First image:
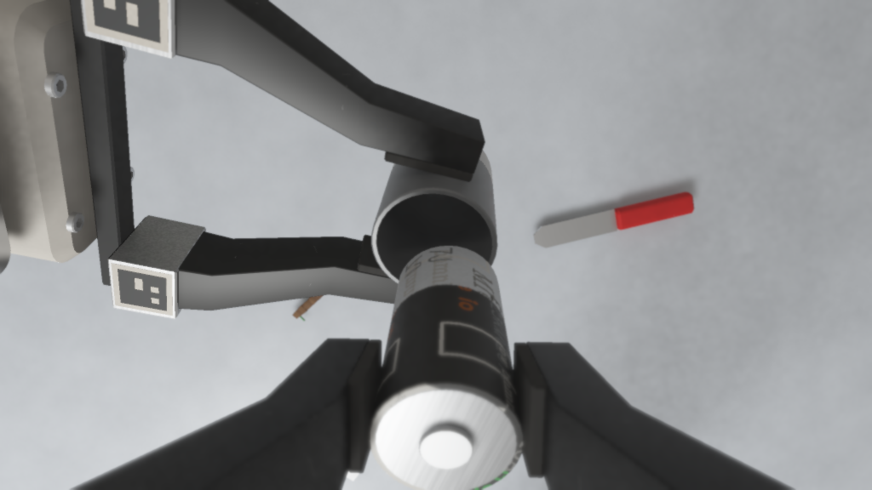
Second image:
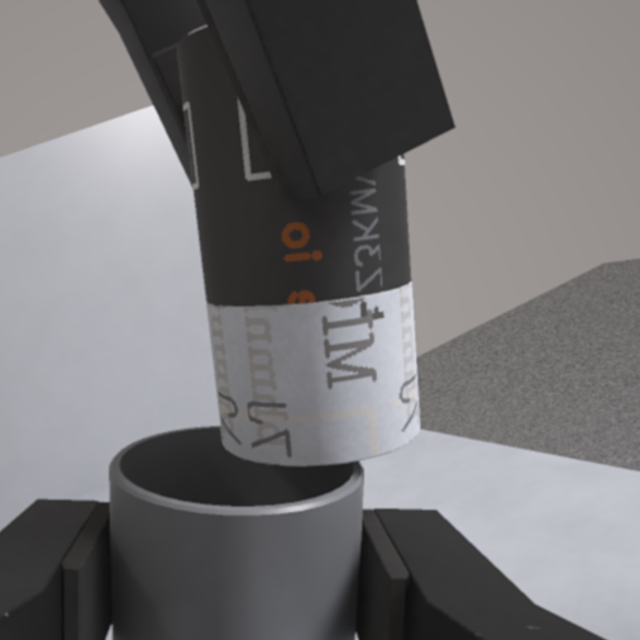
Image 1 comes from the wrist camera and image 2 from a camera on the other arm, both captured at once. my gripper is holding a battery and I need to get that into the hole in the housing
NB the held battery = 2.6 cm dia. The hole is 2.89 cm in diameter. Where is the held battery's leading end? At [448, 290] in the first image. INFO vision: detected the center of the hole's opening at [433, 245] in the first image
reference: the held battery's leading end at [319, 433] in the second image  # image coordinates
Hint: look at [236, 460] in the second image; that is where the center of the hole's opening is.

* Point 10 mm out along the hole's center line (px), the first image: [431, 269]
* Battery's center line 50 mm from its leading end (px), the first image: [446, 444]
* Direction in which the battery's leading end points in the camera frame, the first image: [0.03, -0.43, 0.90]
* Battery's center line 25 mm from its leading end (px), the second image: [302, 244]
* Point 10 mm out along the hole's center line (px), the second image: [237, 382]
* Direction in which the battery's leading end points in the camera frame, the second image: [0.11, 0.97, 0.21]
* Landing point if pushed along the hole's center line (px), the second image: [319, 444]
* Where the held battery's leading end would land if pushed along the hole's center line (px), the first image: [448, 286]
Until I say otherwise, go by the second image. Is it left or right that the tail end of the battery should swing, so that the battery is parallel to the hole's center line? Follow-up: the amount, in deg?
Right, 7.1 degrees
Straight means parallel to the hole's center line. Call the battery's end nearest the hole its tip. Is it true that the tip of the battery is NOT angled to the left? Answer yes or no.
yes
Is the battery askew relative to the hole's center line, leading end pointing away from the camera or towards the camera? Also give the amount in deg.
Away, 0.7 degrees
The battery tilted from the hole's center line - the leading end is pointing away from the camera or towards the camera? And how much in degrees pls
Away, 0.7 degrees
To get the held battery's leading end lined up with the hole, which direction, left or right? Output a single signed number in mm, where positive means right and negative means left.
-11
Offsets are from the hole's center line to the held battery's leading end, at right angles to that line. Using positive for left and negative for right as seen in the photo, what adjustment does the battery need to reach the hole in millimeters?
+11 mm
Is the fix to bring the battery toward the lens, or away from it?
Toward the lens, 8 mm.
